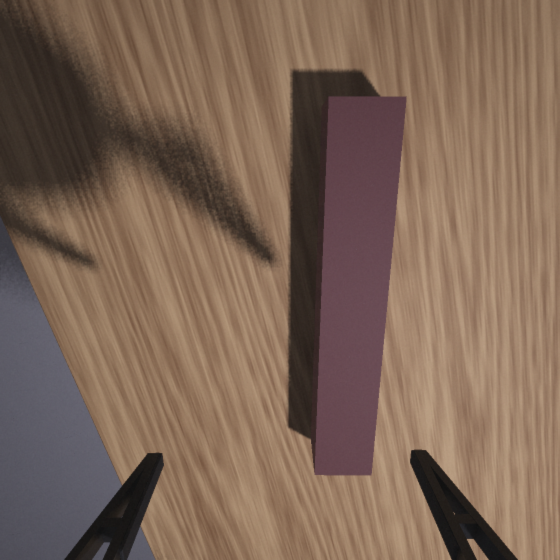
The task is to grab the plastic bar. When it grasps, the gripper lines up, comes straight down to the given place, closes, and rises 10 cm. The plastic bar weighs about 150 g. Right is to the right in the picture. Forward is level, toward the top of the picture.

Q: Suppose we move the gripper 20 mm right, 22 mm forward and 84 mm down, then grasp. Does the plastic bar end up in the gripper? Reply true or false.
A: true
